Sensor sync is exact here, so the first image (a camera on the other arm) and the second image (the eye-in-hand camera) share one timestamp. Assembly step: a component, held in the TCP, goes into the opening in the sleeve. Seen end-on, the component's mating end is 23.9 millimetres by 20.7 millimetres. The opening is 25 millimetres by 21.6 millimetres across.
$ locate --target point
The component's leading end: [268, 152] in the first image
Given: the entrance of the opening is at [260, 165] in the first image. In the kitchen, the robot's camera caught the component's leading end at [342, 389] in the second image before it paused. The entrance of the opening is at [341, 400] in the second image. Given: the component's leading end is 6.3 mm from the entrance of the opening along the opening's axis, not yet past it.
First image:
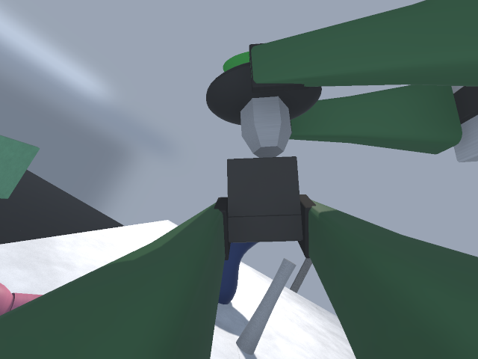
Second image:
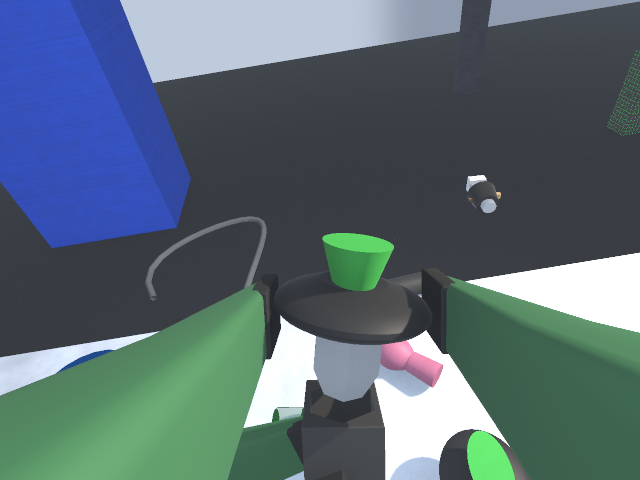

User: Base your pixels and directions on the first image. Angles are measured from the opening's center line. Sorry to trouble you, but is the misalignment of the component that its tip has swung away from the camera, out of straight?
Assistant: No

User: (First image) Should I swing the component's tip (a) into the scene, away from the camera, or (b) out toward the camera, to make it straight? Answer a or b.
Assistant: a

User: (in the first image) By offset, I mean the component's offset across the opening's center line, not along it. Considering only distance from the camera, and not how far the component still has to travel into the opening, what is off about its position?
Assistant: It is too far from the camera

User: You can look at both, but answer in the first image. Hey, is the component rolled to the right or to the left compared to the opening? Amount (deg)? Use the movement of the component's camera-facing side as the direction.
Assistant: 0°

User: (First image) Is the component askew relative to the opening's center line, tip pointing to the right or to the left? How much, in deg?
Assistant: 2° right
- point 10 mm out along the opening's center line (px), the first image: [259, 145]
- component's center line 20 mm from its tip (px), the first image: [264, 115]
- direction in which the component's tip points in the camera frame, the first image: [0.05, 0.94, -0.34]
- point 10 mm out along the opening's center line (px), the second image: [340, 373]
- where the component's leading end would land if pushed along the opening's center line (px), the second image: [343, 407]
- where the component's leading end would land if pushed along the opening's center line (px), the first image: [269, 165]
